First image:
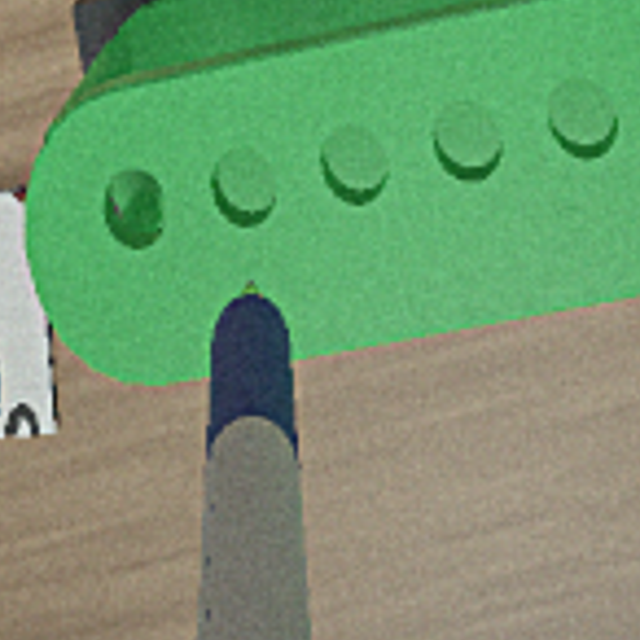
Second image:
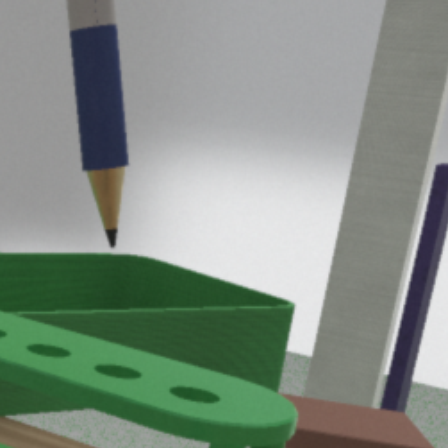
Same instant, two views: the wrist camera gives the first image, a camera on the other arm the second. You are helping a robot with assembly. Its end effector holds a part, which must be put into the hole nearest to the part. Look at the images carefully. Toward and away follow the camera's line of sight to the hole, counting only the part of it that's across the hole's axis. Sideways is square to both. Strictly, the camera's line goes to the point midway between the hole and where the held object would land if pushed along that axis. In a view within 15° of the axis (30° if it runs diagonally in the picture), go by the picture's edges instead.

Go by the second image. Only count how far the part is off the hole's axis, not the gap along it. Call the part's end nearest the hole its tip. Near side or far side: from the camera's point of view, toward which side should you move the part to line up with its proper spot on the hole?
Near side
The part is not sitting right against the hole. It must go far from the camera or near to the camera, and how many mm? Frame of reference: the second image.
Near to the camera, by 2.4 mm.
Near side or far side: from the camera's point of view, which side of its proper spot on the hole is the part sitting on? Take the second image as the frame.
Far side
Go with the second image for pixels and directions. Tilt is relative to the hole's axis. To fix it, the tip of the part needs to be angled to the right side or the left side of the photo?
It needs to be angled to the left side.
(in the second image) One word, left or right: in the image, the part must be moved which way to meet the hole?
right
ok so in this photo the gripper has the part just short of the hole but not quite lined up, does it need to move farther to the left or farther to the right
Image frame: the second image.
farther to the right
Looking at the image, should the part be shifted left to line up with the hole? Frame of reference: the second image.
No
